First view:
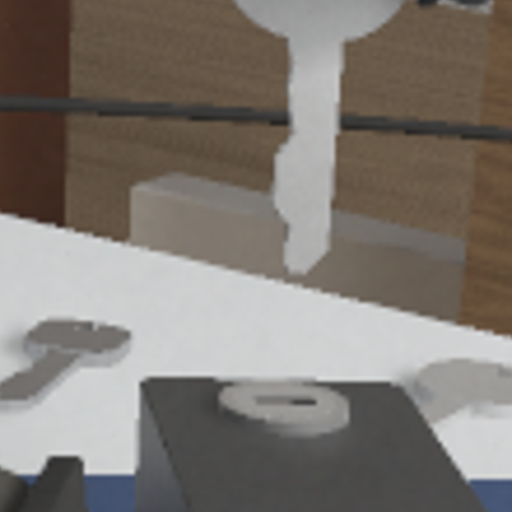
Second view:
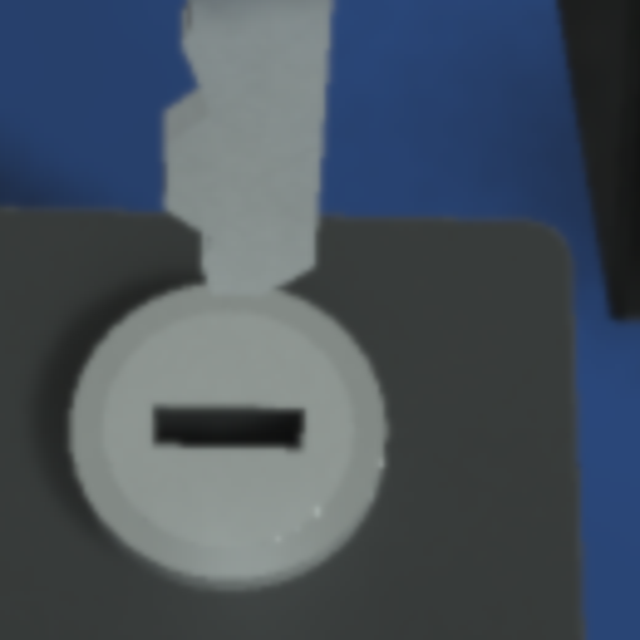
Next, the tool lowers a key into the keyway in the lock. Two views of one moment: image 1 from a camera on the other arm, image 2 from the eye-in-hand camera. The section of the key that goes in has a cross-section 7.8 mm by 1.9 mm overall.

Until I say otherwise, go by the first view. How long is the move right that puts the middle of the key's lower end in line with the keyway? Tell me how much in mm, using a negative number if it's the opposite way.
-0.1
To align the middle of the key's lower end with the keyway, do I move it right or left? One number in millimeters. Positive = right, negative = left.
-0.1
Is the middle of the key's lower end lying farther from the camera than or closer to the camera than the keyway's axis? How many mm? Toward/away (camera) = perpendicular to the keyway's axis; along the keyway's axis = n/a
farther, 0.8 mm
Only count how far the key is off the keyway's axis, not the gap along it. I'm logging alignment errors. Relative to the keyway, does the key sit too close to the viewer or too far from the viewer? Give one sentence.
It sits too far from the viewer.
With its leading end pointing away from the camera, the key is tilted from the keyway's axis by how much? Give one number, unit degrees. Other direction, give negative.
-4
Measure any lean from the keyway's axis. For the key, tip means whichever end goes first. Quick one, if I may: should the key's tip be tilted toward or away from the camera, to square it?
Away
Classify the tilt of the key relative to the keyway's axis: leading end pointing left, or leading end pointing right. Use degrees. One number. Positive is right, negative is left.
0
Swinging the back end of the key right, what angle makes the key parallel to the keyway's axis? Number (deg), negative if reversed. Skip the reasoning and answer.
0
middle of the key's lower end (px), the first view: (295, 271)
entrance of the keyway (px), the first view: (285, 401)
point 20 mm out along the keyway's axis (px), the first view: (296, 255)
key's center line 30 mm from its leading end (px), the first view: (311, 37)
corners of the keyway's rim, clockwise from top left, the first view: (252, 397), (313, 398), (317, 404), (255, 403)
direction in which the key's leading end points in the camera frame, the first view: [-0.11, 0.93, 0.35]
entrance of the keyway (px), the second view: (228, 427)
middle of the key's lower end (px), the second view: (234, 280)
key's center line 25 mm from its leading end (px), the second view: (243, 13)
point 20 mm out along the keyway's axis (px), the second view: (230, 273)
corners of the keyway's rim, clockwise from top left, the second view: (153, 404), (304, 408), (303, 450), (151, 446)
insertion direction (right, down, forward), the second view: [0.00, 0.54, 0.84]
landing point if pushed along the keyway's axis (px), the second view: (232, 414)
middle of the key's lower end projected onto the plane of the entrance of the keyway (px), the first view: (285, 399)
